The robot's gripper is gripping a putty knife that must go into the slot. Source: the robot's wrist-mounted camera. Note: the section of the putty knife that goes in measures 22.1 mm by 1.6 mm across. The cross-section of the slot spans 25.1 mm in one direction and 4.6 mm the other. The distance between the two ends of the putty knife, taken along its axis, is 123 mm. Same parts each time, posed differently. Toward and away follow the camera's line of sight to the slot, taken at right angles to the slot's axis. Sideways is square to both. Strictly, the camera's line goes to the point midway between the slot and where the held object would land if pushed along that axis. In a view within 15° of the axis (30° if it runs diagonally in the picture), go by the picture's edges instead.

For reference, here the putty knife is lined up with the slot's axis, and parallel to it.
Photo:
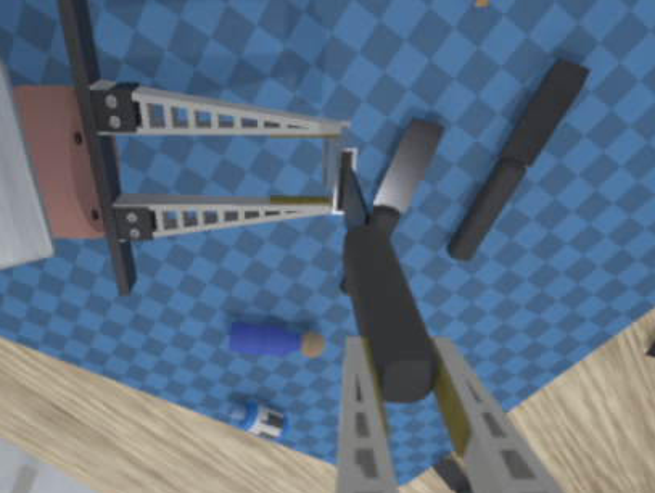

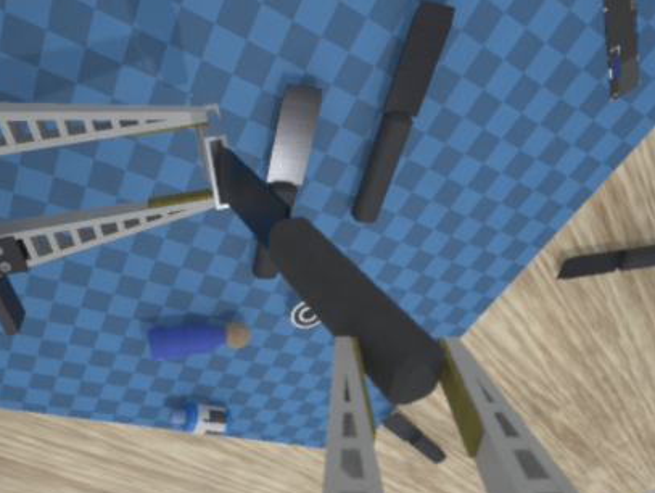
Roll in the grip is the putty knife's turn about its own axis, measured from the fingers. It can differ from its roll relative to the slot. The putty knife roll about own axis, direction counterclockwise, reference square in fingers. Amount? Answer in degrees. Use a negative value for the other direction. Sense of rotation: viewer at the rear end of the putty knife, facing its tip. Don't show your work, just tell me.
-1.6
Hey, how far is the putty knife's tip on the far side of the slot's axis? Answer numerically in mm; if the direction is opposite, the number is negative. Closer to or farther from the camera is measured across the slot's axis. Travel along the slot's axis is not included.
-1.9
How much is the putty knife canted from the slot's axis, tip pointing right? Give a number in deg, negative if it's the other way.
-13.2
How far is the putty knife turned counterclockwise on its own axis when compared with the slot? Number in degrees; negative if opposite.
-5.5
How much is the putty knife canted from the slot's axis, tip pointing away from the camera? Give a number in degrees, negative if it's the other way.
-7.1
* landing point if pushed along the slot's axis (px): x=220, y=168
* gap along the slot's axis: 0.8 mm

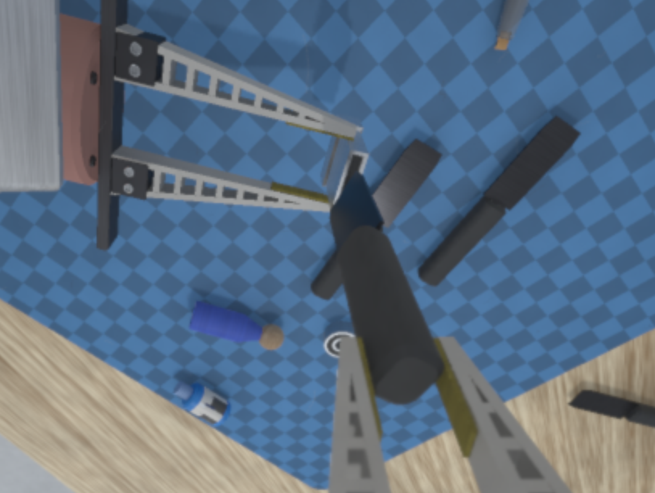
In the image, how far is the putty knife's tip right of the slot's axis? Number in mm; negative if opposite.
-2.8
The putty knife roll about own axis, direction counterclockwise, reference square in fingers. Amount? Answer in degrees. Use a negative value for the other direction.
-30.1
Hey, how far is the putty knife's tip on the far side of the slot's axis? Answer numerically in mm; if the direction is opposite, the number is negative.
-1.7
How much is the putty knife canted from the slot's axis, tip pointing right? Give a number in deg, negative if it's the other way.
-1.8
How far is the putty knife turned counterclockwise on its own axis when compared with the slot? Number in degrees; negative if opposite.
-17.4
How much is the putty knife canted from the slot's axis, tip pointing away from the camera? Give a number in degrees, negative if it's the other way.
+0.8
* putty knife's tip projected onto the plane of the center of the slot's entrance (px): x=341, y=183
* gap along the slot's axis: 8.9 mm

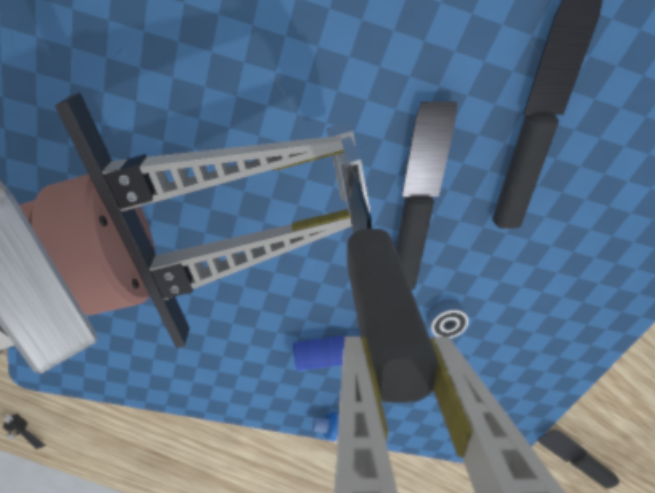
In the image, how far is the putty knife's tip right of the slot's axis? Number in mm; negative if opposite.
-1.7
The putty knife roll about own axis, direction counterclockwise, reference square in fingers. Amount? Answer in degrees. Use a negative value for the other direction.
+3.6
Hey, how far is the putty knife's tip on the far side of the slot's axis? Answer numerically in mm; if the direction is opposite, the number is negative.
-1.7
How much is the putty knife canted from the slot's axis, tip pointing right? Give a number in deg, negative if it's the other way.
+0.8
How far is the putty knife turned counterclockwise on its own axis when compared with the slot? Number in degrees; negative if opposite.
-12.1
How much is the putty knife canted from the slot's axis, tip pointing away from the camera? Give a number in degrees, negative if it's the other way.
+2.1
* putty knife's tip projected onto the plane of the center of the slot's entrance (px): x=351, y=193
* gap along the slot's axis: 0.4 mm

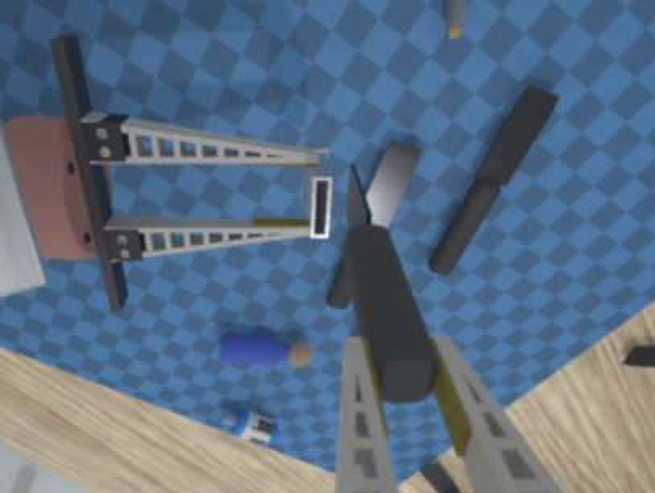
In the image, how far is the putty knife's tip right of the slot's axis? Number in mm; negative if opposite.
+13.8
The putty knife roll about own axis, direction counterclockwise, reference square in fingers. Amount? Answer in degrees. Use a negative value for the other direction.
0.0
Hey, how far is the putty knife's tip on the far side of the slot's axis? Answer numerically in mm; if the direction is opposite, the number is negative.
-10.9
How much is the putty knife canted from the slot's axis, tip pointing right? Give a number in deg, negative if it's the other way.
+0.6
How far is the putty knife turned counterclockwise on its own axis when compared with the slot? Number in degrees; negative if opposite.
0.0
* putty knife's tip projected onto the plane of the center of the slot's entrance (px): x=345, y=177
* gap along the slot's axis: 11.2 mm

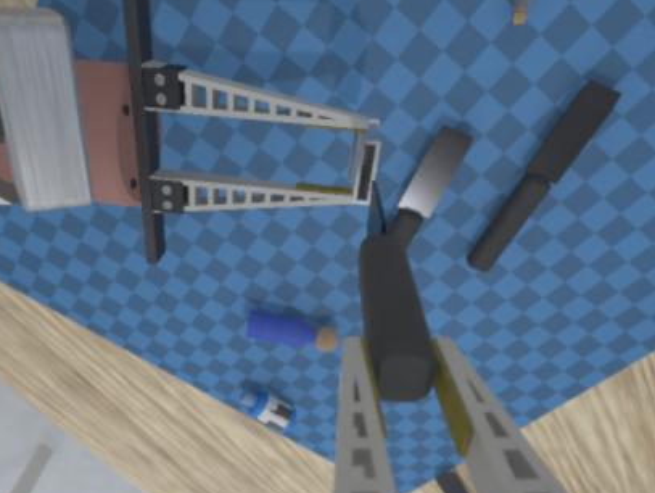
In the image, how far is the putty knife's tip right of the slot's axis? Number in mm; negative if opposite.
+0.2
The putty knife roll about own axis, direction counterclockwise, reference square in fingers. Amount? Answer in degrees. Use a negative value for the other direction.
-0.3
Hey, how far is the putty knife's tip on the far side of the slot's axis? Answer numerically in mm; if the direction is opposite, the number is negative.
+6.0
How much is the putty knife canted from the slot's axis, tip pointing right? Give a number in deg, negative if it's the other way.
-1.0
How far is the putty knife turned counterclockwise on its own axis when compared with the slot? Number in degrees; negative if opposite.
+3.4
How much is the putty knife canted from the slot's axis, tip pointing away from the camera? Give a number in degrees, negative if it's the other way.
+1.9
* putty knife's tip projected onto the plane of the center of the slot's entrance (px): x=368, y=186
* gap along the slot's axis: 21.0 mm

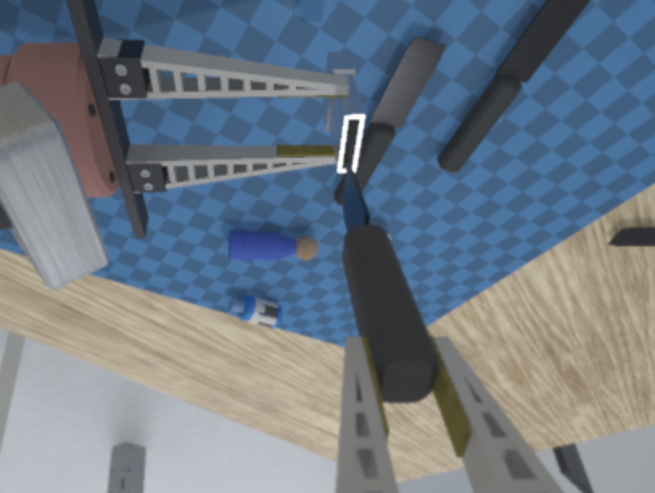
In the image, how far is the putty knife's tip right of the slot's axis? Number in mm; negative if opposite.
-6.0
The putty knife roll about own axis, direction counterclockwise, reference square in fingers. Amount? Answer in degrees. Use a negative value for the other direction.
0.0
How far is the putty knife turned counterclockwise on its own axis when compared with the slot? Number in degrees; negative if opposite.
0.0
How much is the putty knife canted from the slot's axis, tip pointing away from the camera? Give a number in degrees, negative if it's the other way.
+18.4
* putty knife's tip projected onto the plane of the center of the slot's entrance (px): x=336, y=145
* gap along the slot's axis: 28.5 mm

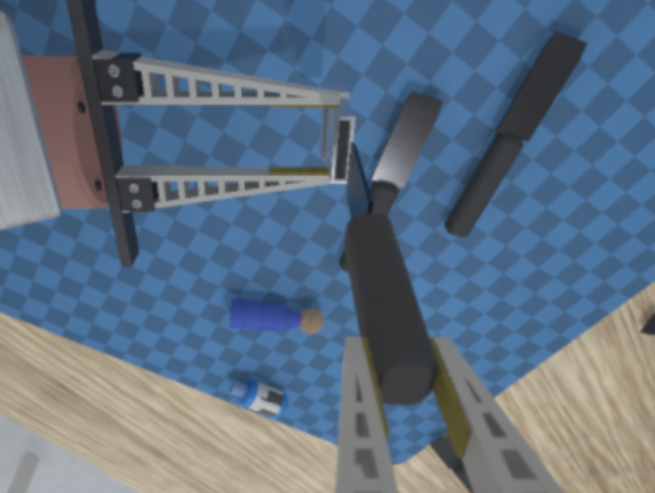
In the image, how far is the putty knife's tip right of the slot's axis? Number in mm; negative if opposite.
+0.9
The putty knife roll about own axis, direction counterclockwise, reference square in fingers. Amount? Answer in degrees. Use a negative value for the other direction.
0.0
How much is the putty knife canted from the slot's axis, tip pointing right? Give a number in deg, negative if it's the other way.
+1.6
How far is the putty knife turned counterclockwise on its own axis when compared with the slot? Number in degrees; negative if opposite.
0.0
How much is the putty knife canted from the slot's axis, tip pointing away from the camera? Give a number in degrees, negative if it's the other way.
-3.2
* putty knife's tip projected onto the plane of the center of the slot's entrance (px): x=344, y=151
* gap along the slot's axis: 17.3 mm
